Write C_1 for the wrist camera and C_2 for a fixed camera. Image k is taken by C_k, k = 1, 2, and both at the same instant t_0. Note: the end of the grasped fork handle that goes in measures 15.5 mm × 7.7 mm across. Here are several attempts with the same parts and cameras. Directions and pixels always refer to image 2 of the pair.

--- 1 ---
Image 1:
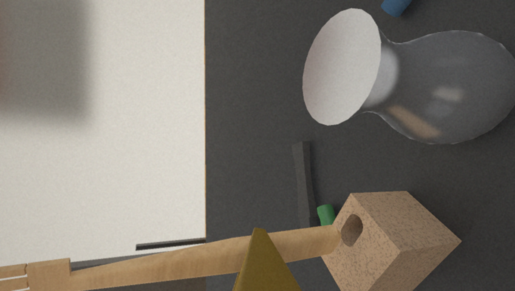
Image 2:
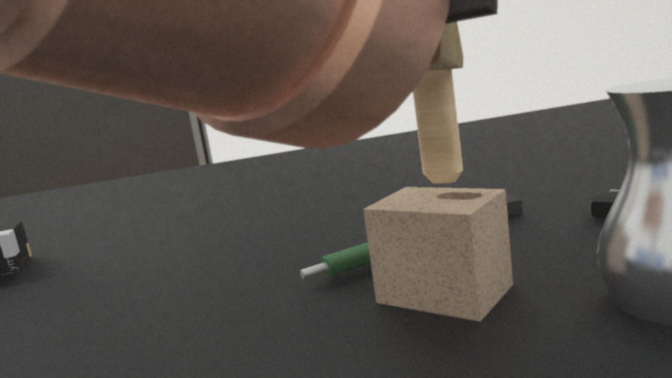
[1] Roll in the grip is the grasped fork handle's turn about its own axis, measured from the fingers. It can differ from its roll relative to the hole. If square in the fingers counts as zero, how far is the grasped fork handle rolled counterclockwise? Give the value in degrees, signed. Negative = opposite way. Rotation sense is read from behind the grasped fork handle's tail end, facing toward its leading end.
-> 8
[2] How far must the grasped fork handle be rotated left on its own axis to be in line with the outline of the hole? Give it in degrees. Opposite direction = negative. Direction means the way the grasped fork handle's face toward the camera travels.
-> 8
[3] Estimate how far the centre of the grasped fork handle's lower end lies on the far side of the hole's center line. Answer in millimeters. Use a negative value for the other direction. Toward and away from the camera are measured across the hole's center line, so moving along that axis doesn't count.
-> 3.4
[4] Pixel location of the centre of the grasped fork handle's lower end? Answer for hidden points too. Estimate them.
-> (443, 181)
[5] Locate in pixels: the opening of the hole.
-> (459, 195)

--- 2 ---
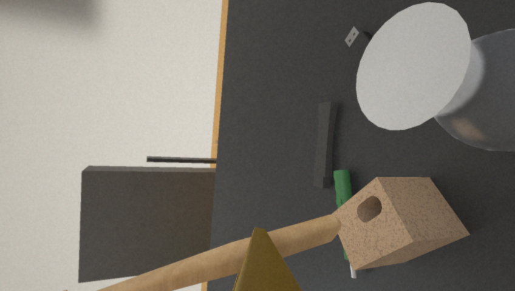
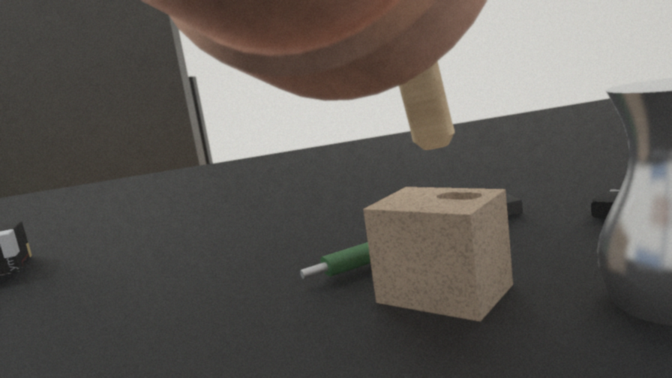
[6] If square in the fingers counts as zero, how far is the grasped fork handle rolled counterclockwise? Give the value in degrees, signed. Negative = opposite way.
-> 0
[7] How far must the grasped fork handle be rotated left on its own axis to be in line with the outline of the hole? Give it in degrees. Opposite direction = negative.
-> 17
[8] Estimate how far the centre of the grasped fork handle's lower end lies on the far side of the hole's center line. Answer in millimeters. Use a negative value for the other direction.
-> -3.2
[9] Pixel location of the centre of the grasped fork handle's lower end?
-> (436, 146)
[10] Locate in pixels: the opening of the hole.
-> (459, 195)

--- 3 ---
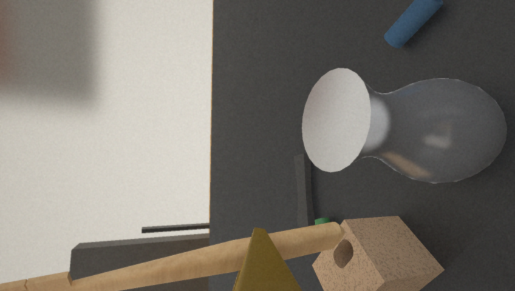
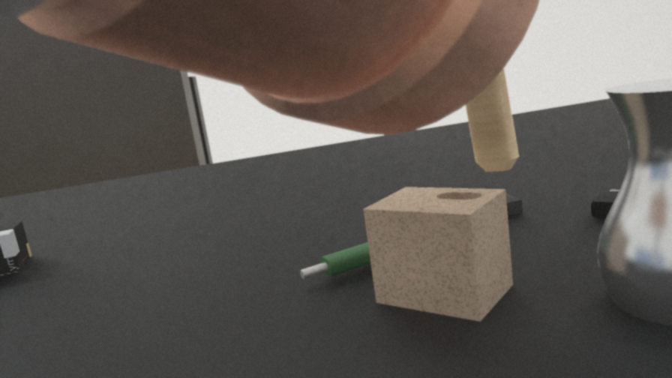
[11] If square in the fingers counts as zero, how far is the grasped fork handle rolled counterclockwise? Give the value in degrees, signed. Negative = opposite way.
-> -2
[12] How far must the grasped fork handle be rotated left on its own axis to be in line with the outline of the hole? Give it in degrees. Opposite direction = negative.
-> 1
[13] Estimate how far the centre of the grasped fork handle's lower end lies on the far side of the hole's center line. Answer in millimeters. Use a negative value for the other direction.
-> -4.9
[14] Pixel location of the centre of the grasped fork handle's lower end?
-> (498, 169)
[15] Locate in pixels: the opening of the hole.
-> (459, 195)

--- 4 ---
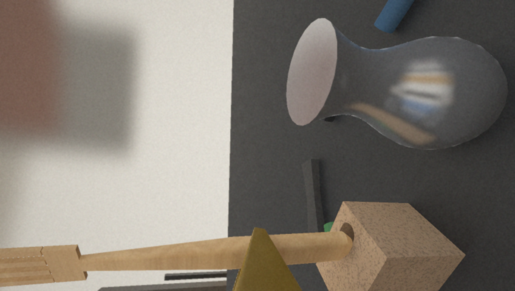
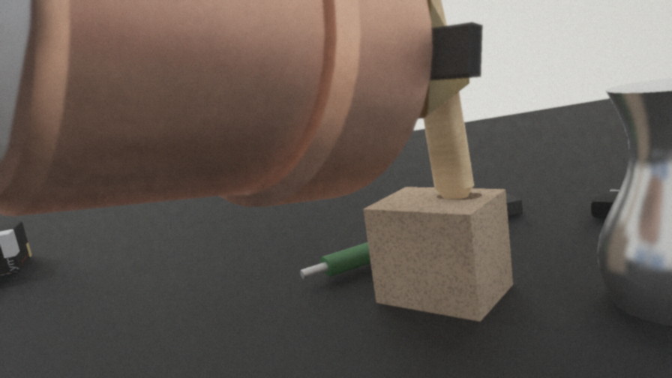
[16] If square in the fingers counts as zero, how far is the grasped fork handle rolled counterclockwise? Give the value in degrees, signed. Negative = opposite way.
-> 0
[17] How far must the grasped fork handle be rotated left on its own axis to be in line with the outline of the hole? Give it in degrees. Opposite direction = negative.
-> -6
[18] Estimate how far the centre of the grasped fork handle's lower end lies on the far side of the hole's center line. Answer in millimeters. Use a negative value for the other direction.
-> -3.5
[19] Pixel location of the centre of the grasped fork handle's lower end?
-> (455, 197)
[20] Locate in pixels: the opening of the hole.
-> (459, 195)

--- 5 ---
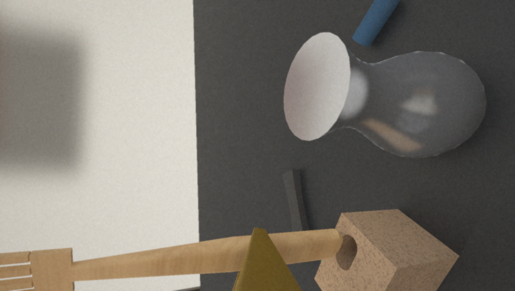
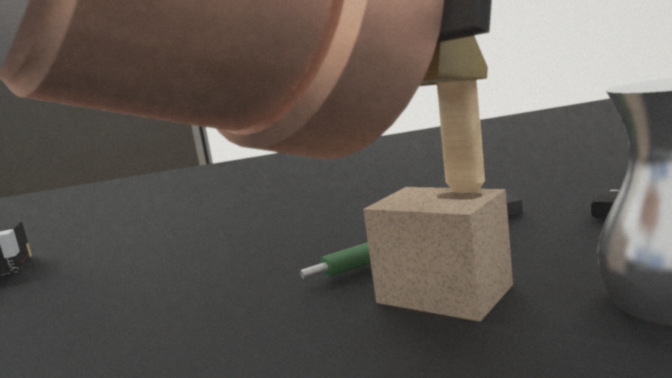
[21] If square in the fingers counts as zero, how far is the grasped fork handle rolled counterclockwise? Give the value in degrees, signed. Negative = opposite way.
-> 8
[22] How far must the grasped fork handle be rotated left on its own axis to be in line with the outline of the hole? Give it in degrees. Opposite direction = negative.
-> -1
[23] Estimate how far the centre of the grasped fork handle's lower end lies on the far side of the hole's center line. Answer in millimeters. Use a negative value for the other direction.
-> 5.3
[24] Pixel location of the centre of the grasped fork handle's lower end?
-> (465, 191)
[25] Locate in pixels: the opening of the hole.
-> (459, 195)

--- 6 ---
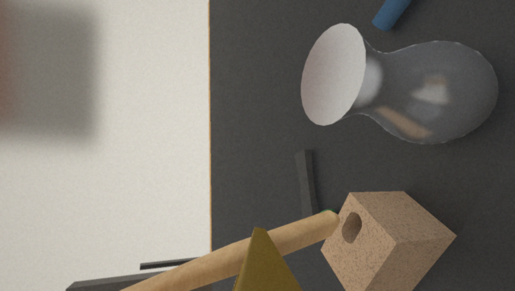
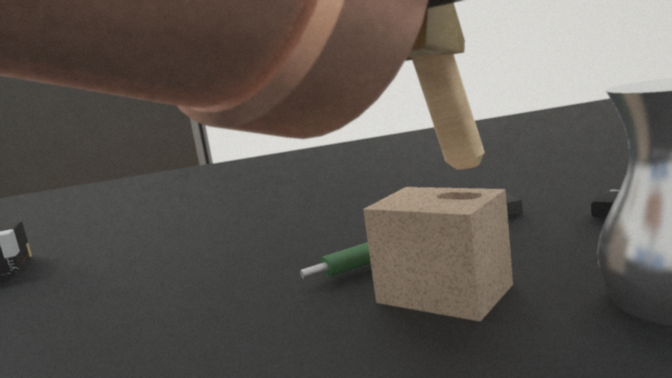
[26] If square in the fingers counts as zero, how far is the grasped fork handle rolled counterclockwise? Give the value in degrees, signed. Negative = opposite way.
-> 1
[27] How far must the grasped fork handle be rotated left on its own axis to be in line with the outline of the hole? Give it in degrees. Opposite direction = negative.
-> -4
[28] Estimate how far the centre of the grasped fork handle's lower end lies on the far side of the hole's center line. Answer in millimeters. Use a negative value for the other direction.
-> -0.7
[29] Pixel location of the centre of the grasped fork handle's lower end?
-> (467, 166)
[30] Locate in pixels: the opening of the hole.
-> (459, 195)
